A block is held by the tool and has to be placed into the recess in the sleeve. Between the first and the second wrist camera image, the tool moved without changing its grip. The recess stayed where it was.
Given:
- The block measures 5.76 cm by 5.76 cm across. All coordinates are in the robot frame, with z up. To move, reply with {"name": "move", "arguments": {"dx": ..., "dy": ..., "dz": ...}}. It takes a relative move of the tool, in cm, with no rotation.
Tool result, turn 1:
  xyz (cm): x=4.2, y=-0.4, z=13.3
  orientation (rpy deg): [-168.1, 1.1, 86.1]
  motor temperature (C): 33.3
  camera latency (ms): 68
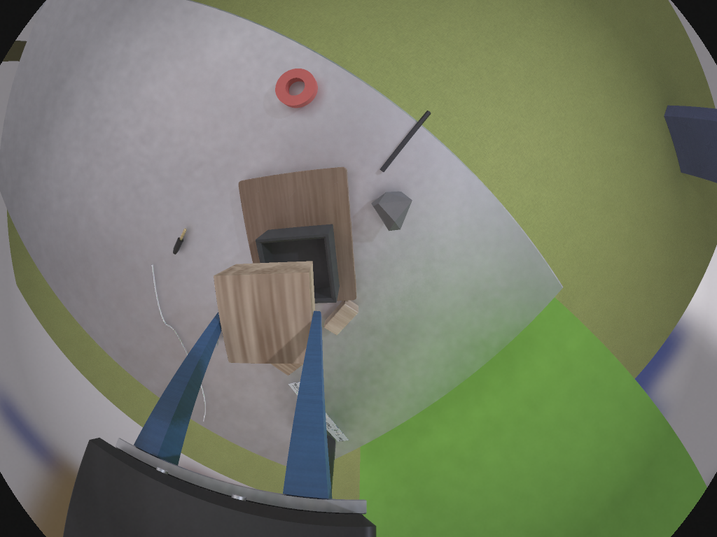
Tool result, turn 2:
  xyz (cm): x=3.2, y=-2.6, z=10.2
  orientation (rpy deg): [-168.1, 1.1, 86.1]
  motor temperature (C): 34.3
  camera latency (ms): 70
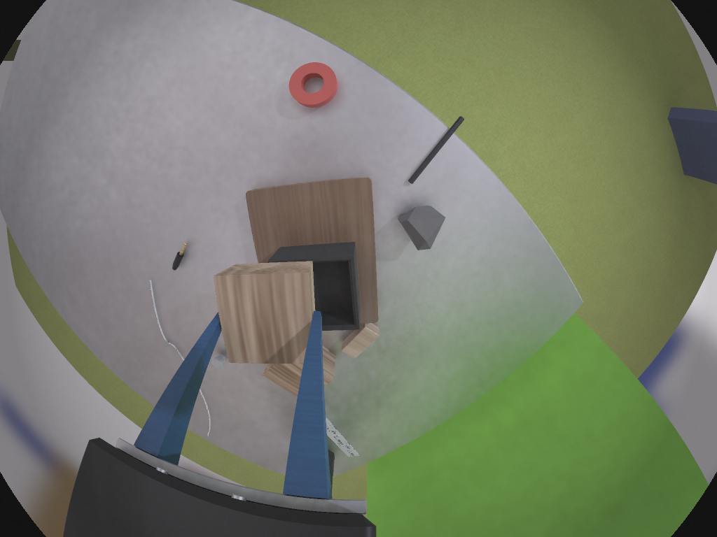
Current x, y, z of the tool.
x=3.2, y=-2.6, z=10.2
